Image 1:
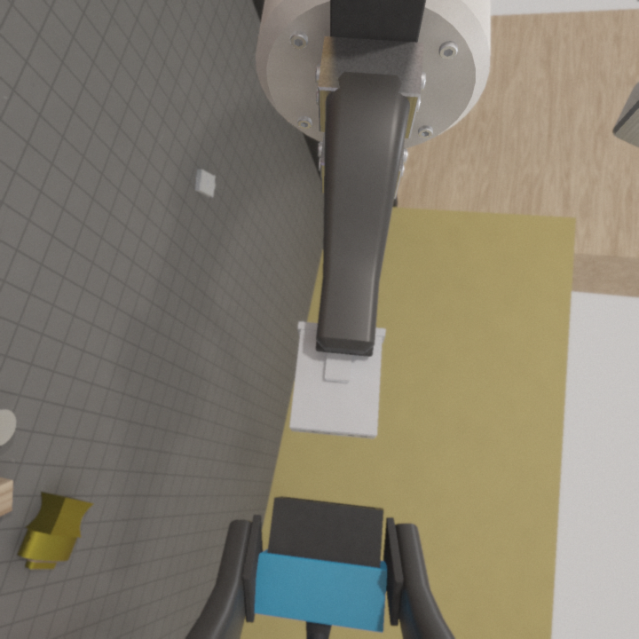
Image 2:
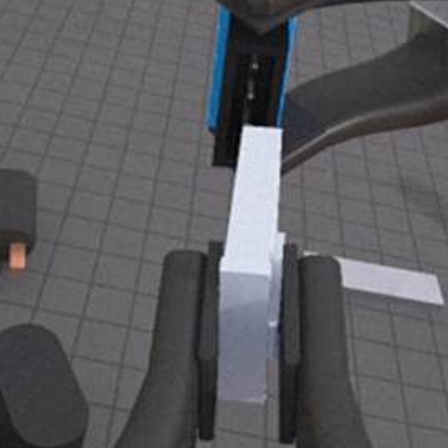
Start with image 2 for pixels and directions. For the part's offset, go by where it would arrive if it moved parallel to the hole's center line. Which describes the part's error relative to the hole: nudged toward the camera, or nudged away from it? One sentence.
It's nudged away from the camera.
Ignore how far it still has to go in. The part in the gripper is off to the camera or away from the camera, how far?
Away from the camera, 1 mm.
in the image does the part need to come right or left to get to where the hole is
left
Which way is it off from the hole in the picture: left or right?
Right
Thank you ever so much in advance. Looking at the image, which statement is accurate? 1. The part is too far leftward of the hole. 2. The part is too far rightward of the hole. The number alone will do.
2
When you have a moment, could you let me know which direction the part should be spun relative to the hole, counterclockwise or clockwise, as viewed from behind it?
Clockwise
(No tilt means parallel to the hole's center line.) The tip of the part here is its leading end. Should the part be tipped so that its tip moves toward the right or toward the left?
Its tip should move toward the left.
